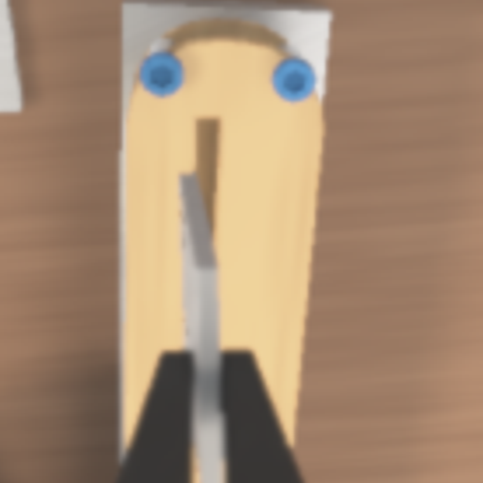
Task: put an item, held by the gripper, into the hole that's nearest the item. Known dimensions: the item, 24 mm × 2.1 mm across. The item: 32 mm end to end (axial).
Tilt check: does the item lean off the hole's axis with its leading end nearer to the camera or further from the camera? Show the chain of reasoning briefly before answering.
If it were straight, the item would be seen about 27° from end-on
It's seen about 21° from end-on
Its rear end leans 27 - 21 = 6° nearer to the camera, so its leading end points further from the camera
Answer: Further
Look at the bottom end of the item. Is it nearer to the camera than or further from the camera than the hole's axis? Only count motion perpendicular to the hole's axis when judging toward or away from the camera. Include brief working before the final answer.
Leading end at x=189, y=264, hole at x=205, y=194
Gap along the axis ≈ 34.0 mm
Pushed straight in, it lands at x=190, y=168
Its miss has a component of 25.9 px nearer to the camera
Scale that way ≈ 5.79 px/mm
Offset = 25.9 / 5.79 = 4.5 mm
Answer: Nearer
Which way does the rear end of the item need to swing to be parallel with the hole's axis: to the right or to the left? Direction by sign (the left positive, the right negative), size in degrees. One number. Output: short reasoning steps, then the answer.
Leading end at x=189, y=264
30 mm back along its center line: x=208, y=377
If it were straight, that would be at x=188, y=404
The difference has a component of 20.1 px to the right
At about 10.48 px/mm, that's 20.1 / 10.48 = 1.9 mm
Its rear end leans asin(1.9 / 30) = 4° that way, so its leading end points to the left
Answer: 4
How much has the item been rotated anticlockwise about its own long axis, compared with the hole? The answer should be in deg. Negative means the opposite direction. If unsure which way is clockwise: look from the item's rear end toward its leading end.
3
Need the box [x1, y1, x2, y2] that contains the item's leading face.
[178, 171, 200, 350]
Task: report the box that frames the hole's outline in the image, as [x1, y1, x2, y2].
[191, 118, 220, 265]
